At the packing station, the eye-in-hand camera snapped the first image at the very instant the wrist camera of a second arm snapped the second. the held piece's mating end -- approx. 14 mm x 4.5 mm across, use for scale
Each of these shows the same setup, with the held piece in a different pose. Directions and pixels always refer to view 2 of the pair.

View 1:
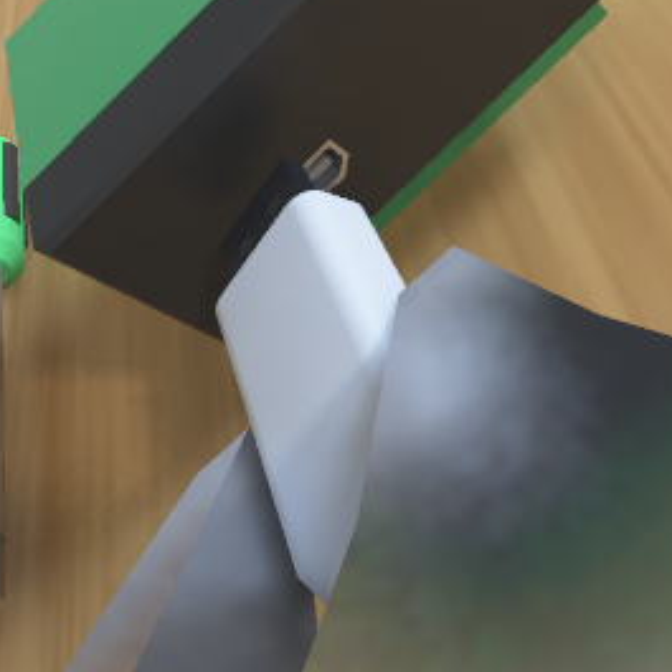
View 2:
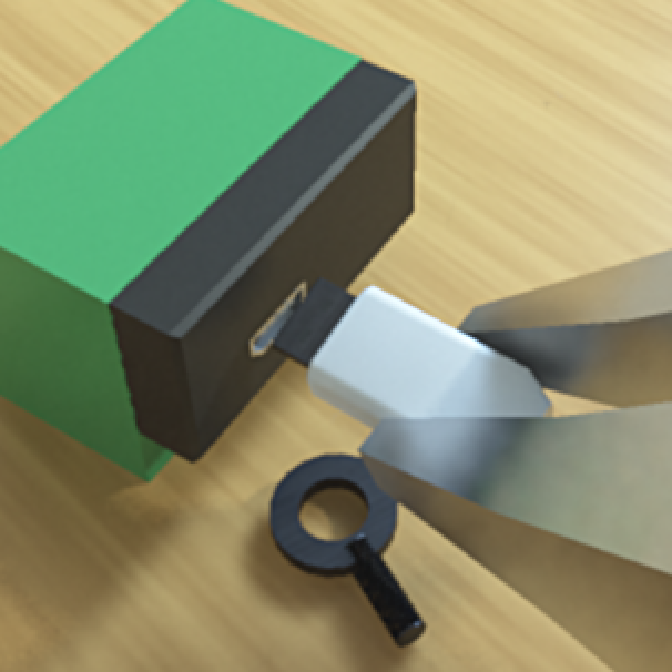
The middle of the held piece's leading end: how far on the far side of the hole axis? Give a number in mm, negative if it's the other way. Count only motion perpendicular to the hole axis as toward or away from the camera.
-7.1
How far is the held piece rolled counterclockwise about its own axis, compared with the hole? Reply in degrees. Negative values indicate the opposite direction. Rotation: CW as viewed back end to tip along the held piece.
14
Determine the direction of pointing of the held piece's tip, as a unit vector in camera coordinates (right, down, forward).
[-0.84, -0.40, 0.37]

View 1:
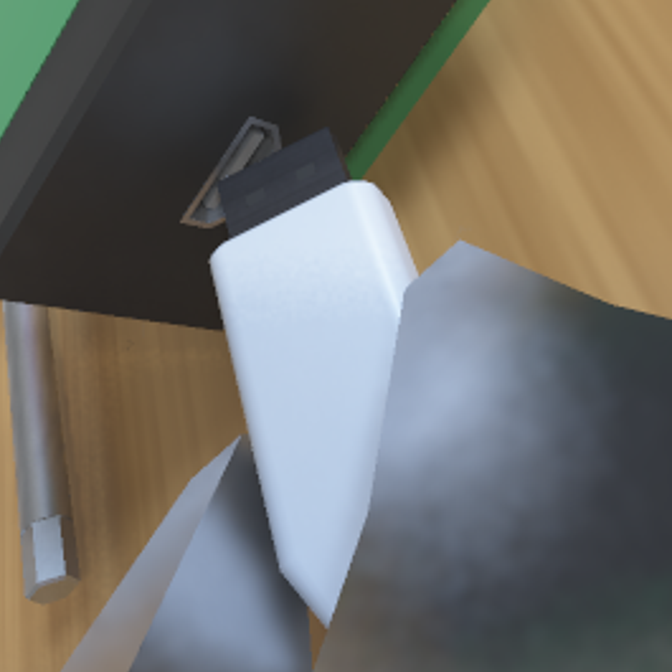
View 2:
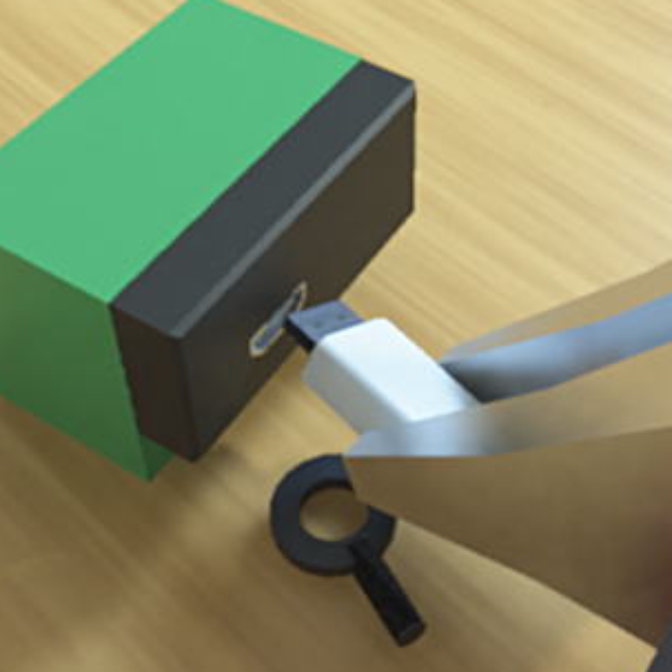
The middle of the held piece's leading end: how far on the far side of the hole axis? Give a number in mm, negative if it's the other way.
4.2
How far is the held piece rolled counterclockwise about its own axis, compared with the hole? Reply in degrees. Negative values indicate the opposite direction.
-27
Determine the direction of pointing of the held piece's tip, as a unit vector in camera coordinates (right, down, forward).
[-0.71, -0.55, 0.45]

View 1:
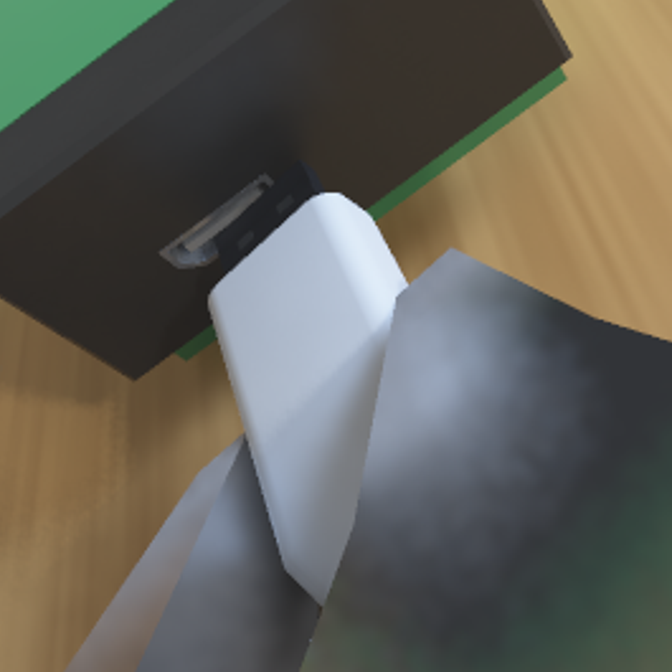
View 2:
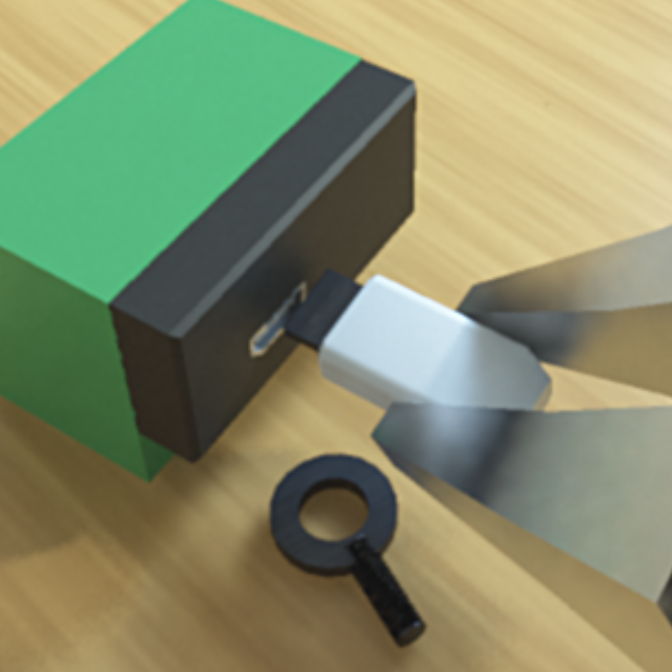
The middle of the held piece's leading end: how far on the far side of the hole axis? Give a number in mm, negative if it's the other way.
2.9
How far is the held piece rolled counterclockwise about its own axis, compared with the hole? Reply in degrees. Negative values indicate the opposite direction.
8
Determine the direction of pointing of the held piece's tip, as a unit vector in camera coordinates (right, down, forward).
[-0.86, -0.37, 0.36]

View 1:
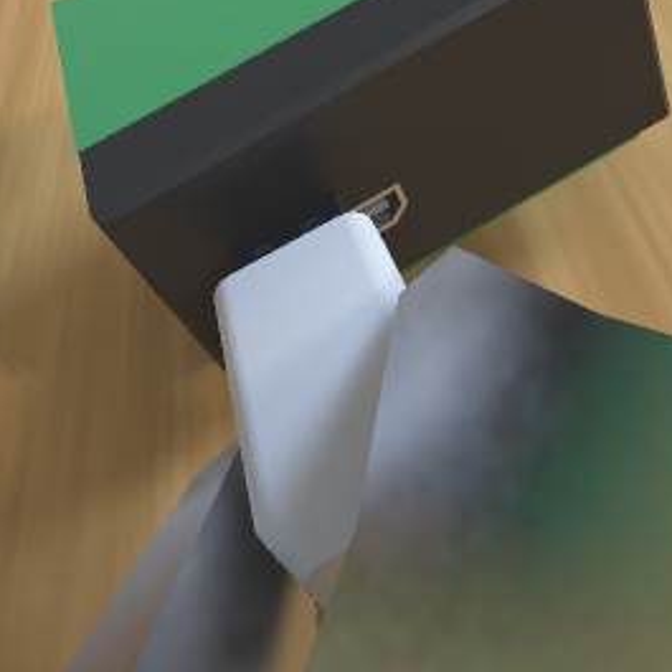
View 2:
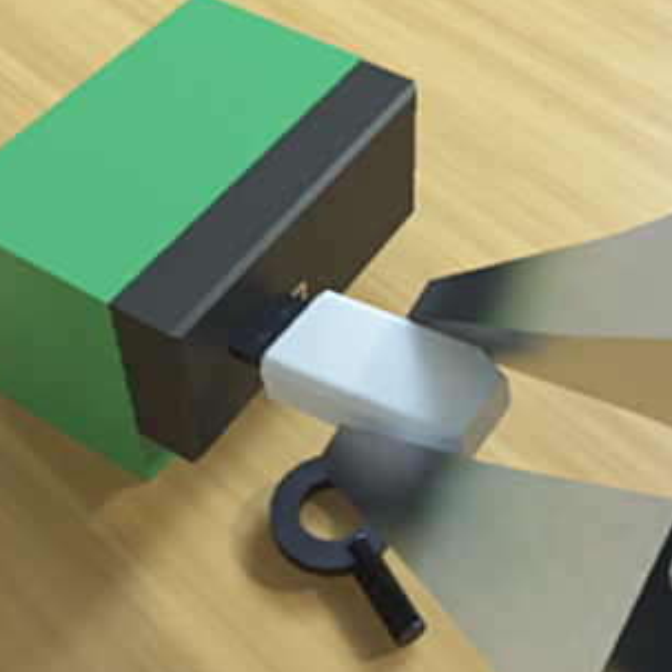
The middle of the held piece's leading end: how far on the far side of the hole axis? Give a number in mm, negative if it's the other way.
-8.8
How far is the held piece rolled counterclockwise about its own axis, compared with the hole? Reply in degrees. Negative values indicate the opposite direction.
0
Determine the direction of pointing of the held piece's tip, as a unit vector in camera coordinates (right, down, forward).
[-0.83, -0.24, 0.50]

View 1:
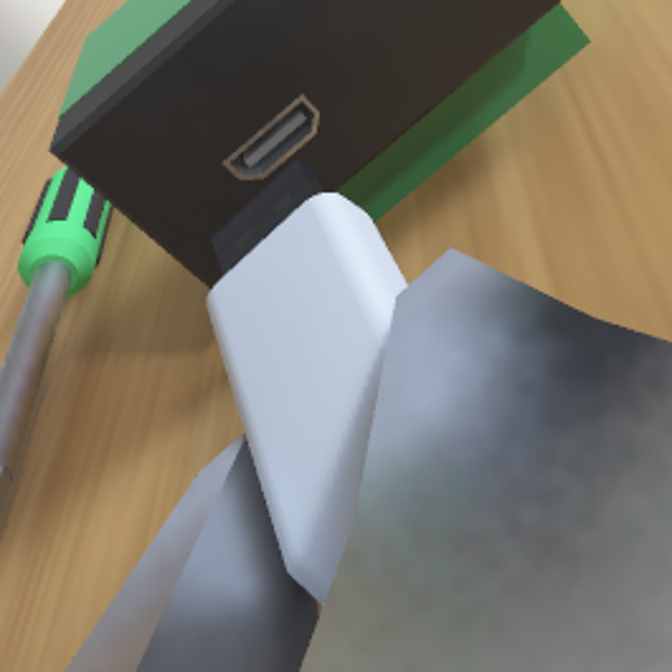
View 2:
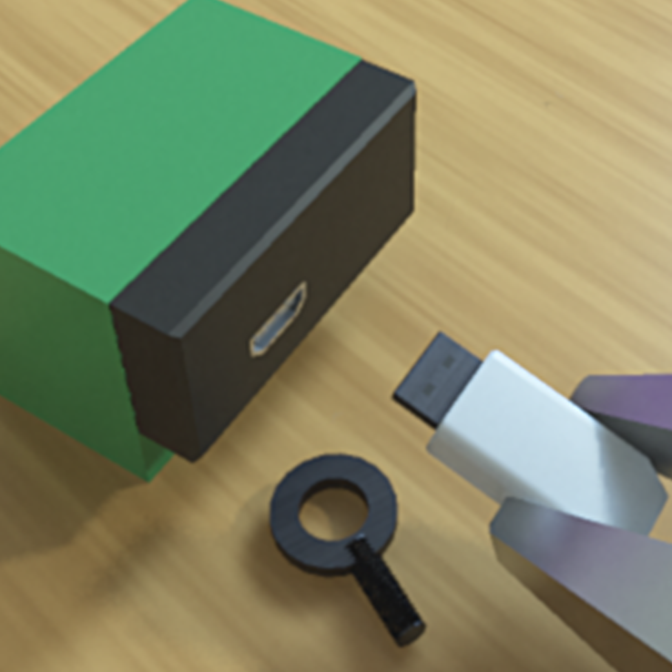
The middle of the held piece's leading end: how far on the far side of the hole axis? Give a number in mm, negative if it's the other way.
-4.6
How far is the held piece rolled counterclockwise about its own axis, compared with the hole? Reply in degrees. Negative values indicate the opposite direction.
3
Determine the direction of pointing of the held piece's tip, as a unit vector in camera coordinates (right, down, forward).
[-0.82, -0.56, 0.14]

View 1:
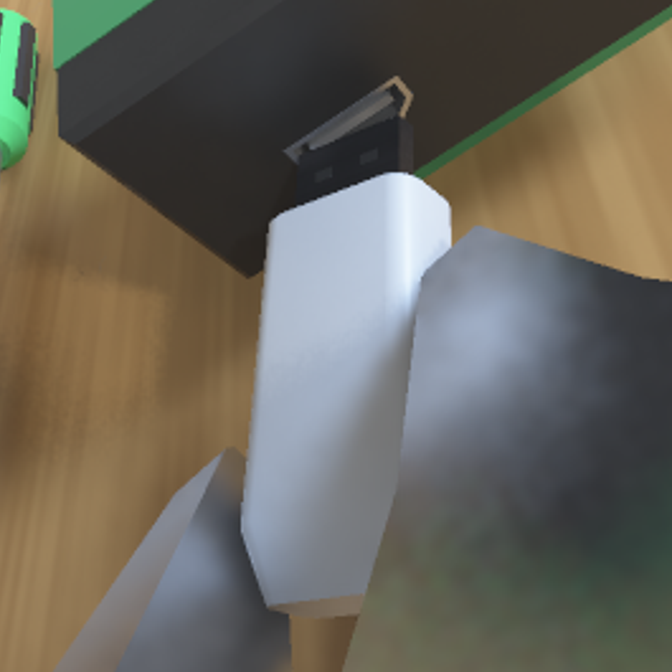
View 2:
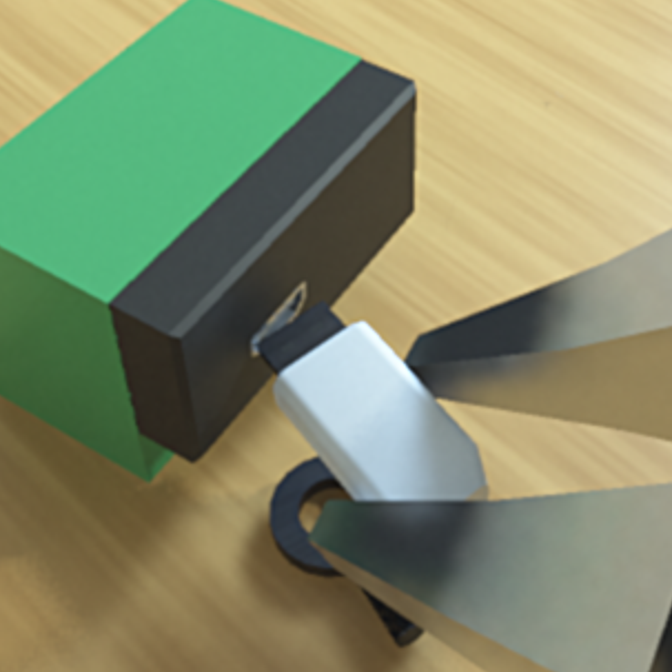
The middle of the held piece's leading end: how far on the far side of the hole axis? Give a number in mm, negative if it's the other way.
0.0
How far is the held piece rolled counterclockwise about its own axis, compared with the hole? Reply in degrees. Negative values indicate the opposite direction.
7
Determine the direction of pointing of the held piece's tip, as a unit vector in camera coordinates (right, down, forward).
[-0.62, -0.57, 0.54]
